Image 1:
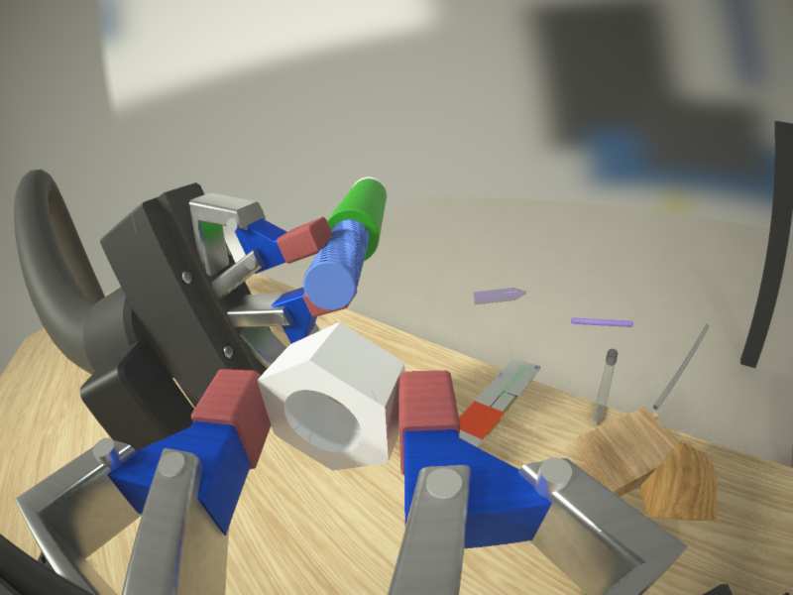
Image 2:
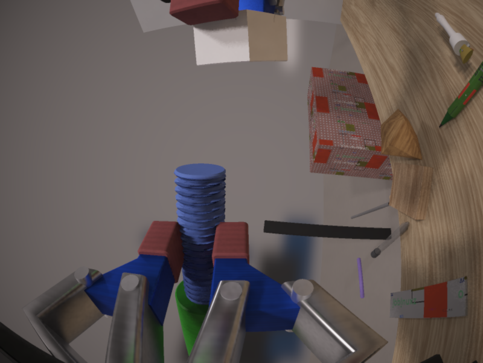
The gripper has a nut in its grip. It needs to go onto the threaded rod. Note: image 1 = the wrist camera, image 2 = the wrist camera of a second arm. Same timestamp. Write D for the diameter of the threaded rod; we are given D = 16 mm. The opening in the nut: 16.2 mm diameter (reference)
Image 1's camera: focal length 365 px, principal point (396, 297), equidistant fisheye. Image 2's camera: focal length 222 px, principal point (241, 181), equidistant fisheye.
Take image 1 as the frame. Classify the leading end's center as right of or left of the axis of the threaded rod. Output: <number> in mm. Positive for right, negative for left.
+11
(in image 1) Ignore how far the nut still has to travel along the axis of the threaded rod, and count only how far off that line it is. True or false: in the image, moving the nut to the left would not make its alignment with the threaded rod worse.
True
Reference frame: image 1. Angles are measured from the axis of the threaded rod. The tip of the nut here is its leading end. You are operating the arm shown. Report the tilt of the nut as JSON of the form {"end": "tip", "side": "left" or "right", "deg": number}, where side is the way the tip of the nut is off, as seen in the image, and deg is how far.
{"end": "tip", "side": "right", "deg": 14.4}
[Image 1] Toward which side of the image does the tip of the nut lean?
Right
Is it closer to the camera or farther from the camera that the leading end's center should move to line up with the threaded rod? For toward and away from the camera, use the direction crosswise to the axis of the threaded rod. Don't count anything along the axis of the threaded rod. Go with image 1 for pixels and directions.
closer
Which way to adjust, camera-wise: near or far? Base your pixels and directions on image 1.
Near.
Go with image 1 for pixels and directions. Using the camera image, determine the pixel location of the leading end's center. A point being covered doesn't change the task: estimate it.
(347, 381)
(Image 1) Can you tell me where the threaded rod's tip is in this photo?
(329, 287)
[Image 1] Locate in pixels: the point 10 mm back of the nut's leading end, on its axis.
(329, 411)
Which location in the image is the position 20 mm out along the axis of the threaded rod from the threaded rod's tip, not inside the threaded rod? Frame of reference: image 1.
(315, 321)
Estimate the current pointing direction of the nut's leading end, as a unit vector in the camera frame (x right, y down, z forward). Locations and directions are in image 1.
[0.27, -0.42, 0.87]
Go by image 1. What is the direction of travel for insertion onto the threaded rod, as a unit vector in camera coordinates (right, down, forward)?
[0.01, -0.44, 0.90]
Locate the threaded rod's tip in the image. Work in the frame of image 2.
(200, 168)
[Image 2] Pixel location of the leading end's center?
(239, 62)
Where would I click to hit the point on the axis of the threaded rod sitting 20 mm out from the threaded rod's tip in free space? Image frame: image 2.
(201, 100)
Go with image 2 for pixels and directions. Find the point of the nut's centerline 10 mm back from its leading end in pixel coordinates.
(237, 31)
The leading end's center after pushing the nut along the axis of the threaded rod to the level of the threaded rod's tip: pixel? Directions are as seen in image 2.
(234, 165)
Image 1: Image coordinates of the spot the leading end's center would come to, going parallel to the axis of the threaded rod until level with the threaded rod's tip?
(361, 310)
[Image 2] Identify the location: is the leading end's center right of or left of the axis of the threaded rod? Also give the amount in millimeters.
right, 11 mm
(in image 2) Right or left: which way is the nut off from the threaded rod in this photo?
It's off to the right.
